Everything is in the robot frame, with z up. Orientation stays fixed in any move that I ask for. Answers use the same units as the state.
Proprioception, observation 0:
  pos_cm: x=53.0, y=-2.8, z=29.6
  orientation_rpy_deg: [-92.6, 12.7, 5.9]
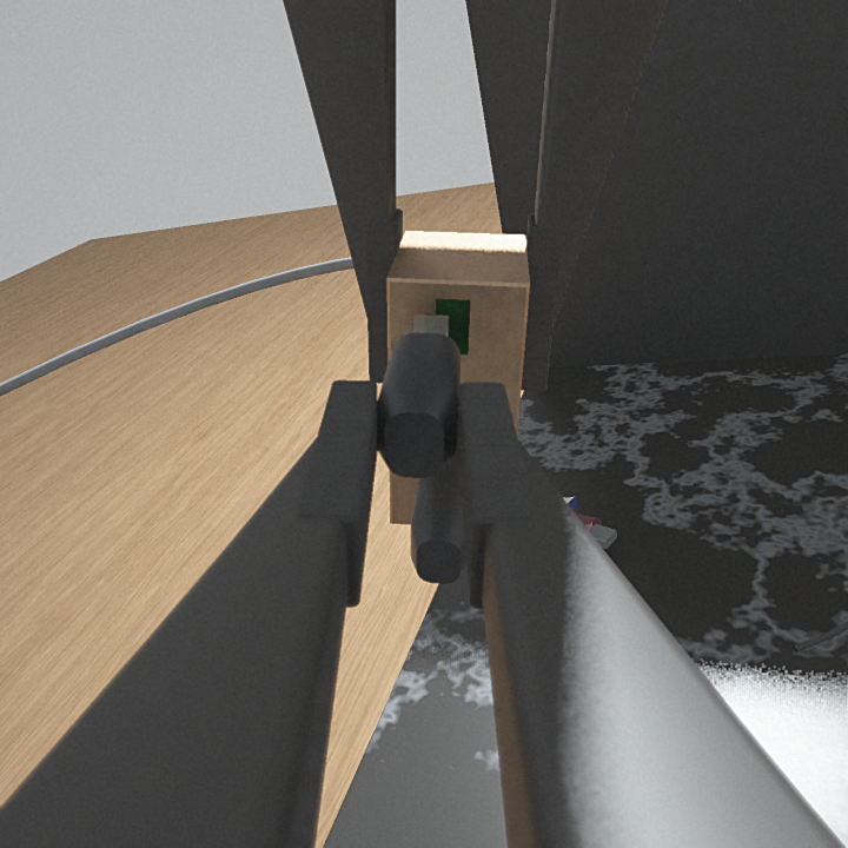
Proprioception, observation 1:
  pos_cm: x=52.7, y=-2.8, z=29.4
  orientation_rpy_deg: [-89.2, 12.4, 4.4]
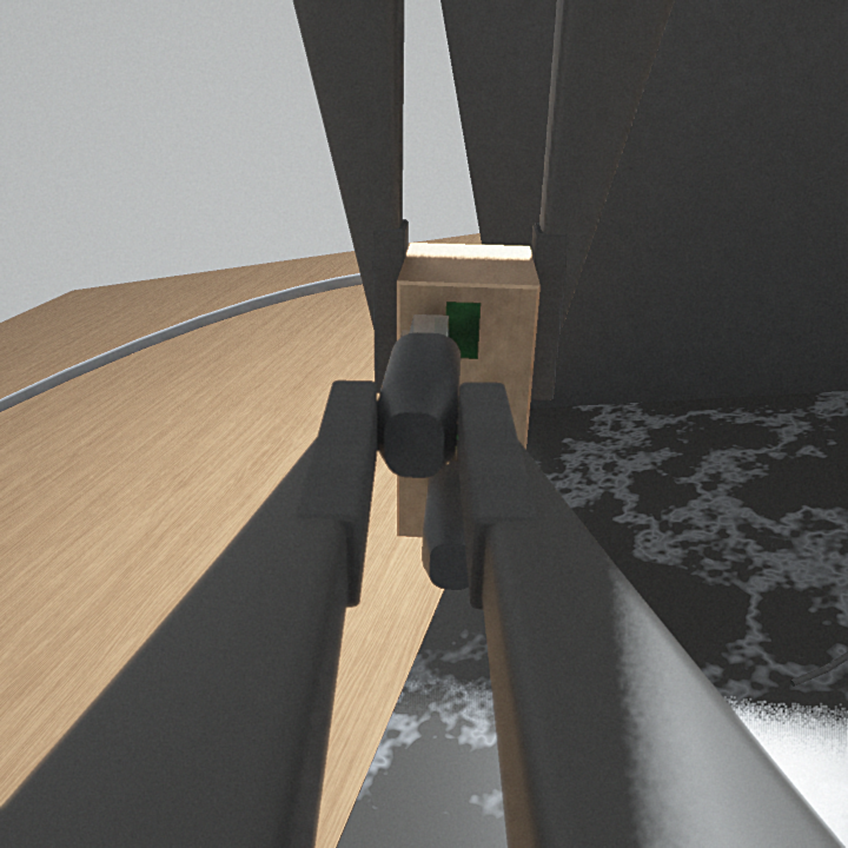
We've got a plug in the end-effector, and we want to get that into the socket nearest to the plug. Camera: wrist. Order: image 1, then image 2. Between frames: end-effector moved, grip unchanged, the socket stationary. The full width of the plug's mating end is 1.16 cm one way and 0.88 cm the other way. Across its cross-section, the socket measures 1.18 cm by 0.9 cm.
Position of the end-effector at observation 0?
x=53.0, y=-2.8, z=29.6
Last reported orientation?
[-89.2, 12.4, 4.4]
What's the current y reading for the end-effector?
-2.8
